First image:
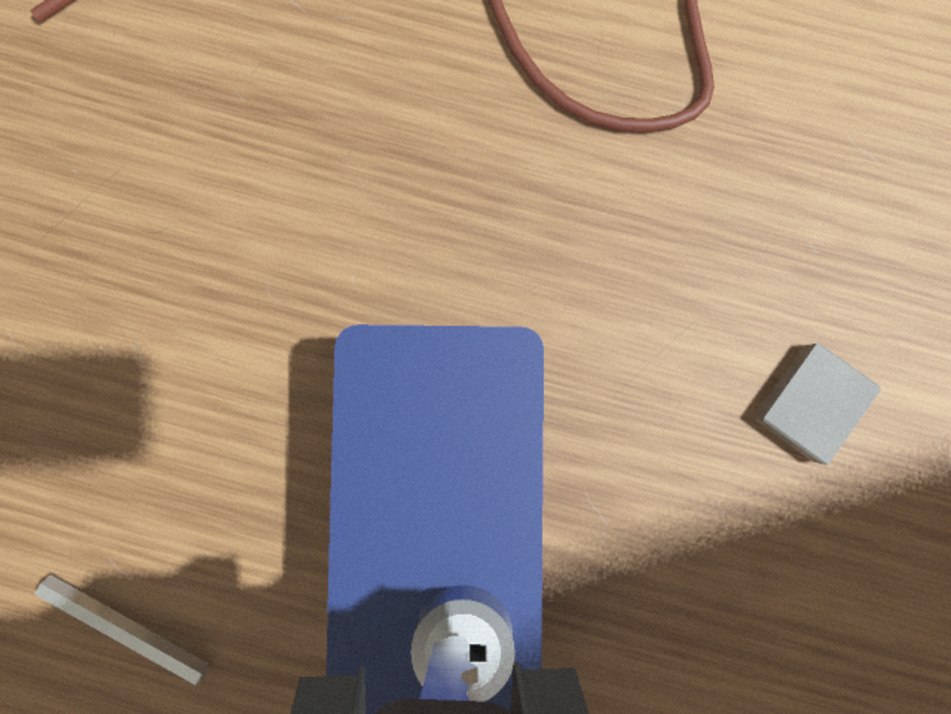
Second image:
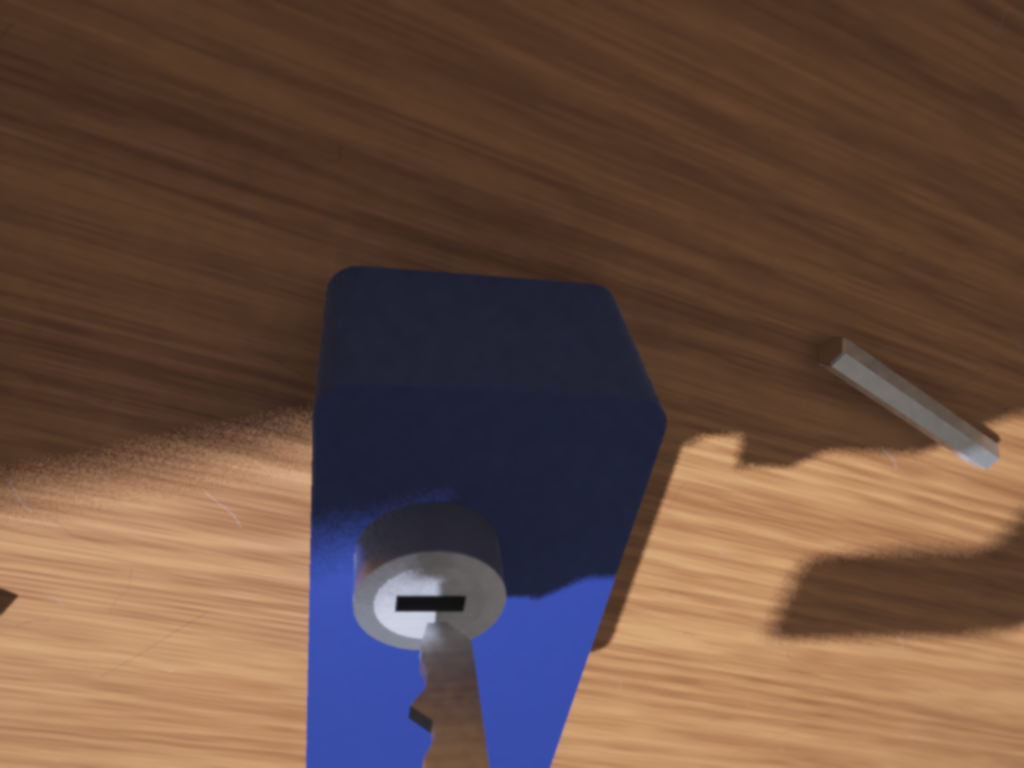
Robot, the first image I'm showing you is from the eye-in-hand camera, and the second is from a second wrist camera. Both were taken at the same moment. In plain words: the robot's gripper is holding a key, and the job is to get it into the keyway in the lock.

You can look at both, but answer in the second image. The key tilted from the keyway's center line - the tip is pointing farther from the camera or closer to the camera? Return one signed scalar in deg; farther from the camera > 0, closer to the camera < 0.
1

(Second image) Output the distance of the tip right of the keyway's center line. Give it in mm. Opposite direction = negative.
1

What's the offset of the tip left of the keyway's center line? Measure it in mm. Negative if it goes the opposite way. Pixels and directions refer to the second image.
-1

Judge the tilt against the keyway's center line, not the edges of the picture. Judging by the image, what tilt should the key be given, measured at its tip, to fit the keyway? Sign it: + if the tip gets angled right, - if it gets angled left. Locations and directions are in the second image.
2°

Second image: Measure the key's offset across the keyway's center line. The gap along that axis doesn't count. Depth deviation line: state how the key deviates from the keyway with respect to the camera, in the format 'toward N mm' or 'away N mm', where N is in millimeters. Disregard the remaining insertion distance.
away 3 mm

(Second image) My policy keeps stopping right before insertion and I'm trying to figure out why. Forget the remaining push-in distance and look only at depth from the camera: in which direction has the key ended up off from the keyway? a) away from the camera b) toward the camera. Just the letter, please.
a
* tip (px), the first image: [458, 643]
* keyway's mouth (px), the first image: [462, 652]
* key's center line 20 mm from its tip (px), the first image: [448, 701]
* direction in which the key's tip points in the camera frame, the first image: [0.04, 0.03, 1.00]
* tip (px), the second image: [436, 628]
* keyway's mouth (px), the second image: [430, 603]
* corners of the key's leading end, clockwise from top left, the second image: [427, 622], [446, 621], [444, 634], [425, 635]
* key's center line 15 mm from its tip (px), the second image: [447, 737]
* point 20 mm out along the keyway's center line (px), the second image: [438, 753]
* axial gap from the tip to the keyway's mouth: 2 mm
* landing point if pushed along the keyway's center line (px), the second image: [435, 616]
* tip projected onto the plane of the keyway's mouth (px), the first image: [458, 638]
